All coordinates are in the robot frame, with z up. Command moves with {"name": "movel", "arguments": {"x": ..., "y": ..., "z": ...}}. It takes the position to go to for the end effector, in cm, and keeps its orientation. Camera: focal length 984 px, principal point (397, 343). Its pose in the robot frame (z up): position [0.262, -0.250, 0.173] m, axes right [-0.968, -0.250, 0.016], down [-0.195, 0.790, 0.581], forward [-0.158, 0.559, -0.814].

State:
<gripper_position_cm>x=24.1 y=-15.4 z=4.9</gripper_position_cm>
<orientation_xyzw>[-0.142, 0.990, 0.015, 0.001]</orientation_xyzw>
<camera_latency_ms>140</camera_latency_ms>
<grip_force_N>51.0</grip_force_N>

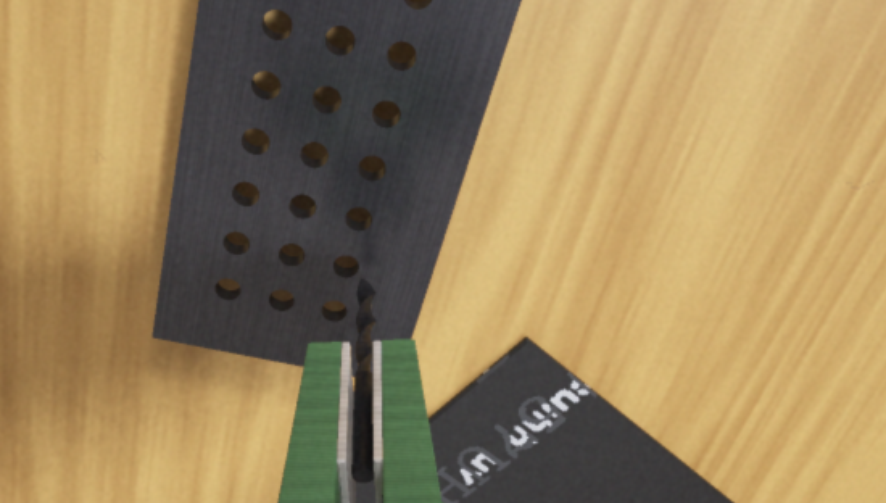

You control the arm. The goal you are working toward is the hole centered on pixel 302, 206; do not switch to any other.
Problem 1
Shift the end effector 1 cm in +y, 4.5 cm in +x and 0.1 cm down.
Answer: {"name": "movel", "arguments": {"x": 28.6, "y": -14.4, "z": 4.8}}
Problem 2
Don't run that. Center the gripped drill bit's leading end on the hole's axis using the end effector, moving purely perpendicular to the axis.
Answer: {"name": "movel", "arguments": {"x": 25.6, "y": -16.5, "z": 4.9}}
